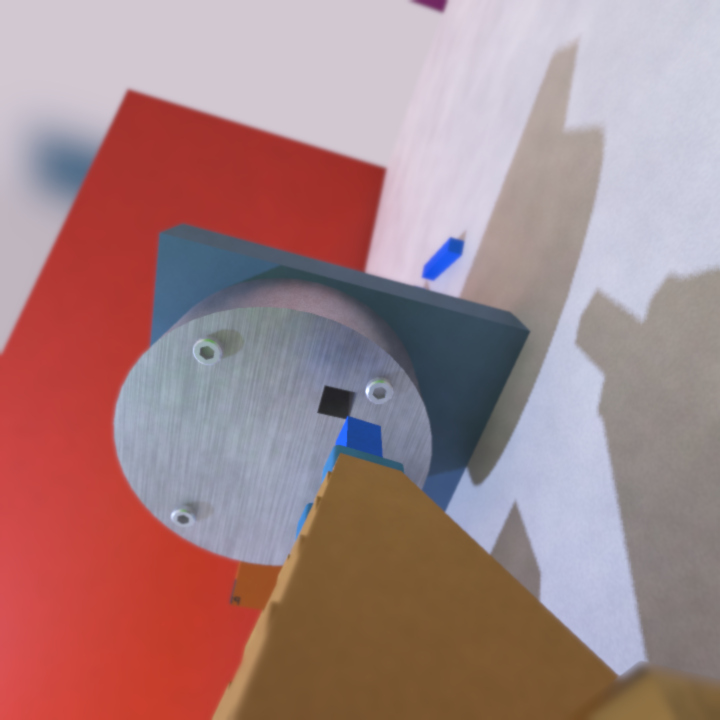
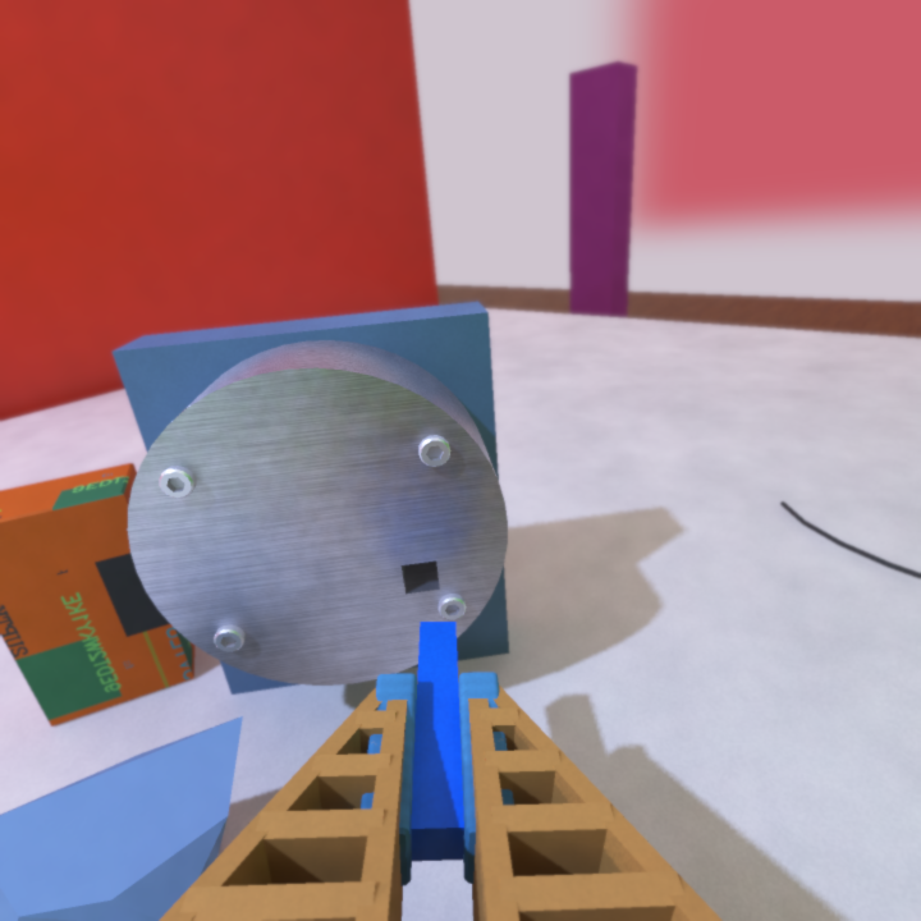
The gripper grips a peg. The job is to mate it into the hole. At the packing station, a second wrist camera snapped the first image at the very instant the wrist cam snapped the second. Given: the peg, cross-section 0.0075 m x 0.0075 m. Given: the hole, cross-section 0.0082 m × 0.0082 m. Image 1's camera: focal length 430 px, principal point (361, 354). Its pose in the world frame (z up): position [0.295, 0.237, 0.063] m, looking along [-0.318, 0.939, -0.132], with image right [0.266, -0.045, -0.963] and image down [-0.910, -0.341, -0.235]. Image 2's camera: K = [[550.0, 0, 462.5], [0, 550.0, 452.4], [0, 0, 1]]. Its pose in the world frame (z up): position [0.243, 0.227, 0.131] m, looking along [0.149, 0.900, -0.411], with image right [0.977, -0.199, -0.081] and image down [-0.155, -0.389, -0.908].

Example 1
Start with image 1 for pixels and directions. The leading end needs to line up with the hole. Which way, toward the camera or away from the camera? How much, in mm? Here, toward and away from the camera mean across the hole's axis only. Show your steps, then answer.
Image 1: leading end at (358, 433), hole at (336, 402)
Image 2: leading end at (437, 635), hole at (420, 577)
Let g be the gap along the axis, d the offset away from image 1's camera, and s the offset to the right in image 1
s ≈ 5.0 mm
In image 1 it looks 6.4 mm out along the axis: 0.52 g + 0.85 d - 0.04 s = 6.4
In image 2 it looks 2.7 mm across the axis (right is positive): -0.96 d + 0.29 s = 2.7
Solving: g = 14.8 mm, d = -1.3 mm
Final answer: 1.3 mm away
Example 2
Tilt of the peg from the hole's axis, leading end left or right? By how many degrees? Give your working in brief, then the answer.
Leading end at (358, 433)
10 mm back along its center line: (357, 466)
If it were straight, that would be at (358, 463)
The difference has a component of 0.9 px left
At about 5.1 px/mm, that's 0.9 / 5.1 = 0.2 mm
Its rear end leans asin(0.2 / 10) = 1° that way, so its leading end points right
Final answer: 1° right
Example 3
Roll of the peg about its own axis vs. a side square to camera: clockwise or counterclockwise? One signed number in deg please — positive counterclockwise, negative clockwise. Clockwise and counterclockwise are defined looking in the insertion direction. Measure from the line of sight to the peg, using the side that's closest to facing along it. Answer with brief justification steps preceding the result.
Across its leading end, its midline runs from (341, 428) to (374, 438)
Square to the camera, that would run from (340, 433) to (375, 434)
So it's rolled about 21° clockwise
Final answer: -21
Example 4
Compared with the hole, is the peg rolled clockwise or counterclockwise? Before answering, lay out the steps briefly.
Across its leading end, its midline runs from (341, 428) to (374, 438)
Matched to the hole, that would run from (341, 430) to (374, 437)
So it's rolled about 6° clockwise
Final answer: clockwise
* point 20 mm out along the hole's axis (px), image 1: (333, 453)
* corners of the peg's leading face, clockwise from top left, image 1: (347, 415), (380, 426), (367, 451), (335, 441)
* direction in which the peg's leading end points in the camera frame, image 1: [0.00, -0.48, 0.88]
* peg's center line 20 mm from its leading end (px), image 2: (437, 714)
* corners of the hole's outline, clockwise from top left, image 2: (401, 565), (436, 560), (439, 589), (405, 594)
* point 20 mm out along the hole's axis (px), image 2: (425, 637)
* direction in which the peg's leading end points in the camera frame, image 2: [-0.04, -0.41, 0.91]
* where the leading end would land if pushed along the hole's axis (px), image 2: (433, 591)
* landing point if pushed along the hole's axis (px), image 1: (357, 398)
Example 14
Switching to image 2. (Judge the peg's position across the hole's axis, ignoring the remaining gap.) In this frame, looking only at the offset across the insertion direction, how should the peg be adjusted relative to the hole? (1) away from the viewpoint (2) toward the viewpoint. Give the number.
2
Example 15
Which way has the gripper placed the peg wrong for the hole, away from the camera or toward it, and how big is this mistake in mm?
Away from the camera, 4.5 mm.
